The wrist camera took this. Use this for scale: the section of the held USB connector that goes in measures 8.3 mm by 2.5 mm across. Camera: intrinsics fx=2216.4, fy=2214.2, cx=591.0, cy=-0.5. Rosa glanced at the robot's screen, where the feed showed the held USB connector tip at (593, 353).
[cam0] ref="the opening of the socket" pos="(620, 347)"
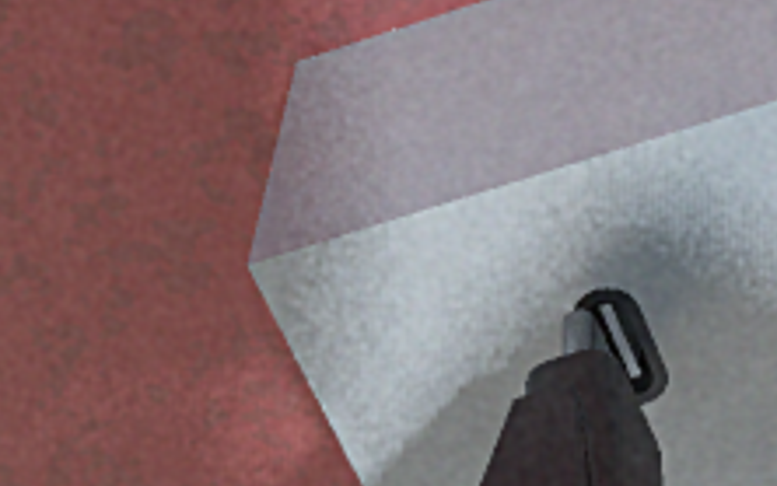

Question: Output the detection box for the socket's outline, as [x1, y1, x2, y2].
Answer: [587, 299, 653, 394]
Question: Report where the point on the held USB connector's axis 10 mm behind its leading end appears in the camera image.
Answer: (594, 443)
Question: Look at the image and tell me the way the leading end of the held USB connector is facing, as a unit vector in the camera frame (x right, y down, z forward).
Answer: [0.00, -0.46, 0.89]
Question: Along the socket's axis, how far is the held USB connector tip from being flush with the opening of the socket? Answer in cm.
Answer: 0.12 cm
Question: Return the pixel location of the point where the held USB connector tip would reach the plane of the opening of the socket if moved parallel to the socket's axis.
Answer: (593, 343)
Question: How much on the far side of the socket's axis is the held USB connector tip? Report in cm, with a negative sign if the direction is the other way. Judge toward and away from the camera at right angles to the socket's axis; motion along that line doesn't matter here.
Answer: -0.04
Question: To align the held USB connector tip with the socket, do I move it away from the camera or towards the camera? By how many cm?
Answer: 0.04 cm away
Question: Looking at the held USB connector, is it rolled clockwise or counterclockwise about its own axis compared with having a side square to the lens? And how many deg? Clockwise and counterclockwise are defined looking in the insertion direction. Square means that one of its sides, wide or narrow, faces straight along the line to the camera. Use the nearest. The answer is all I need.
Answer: 21° counterclockwise
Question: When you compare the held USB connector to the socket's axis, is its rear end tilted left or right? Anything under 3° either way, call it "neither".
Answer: neither
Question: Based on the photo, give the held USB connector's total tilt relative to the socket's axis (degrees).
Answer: 0
